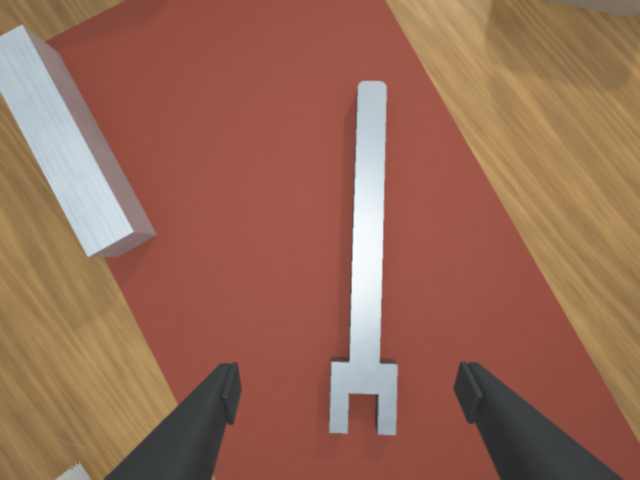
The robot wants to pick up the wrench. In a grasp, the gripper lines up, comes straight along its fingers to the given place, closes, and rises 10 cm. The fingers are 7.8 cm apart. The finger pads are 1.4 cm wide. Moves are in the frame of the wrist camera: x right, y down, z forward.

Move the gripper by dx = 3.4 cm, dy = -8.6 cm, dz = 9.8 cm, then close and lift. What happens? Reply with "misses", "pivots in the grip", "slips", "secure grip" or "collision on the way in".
misses

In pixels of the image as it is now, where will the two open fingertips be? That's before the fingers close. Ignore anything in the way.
(328, 184) and (446, 183)

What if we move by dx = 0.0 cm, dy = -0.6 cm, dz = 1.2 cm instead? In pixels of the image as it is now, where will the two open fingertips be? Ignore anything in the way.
(247, 348) and (443, 347)

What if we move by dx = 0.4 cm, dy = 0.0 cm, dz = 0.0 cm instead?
(250, 375) and (465, 374)

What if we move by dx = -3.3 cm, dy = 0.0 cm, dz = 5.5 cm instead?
(203, 332) and (350, 331)

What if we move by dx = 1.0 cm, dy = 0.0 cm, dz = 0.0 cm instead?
(268, 375) and (484, 374)

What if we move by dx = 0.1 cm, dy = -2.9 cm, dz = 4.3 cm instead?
(263, 281) and (421, 280)

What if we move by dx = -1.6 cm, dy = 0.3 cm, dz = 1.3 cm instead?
(209, 368) and (403, 367)

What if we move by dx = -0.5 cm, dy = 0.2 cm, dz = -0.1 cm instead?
(225, 382) and (443, 382)

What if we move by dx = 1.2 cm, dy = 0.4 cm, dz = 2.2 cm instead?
(281, 364) and (463, 363)
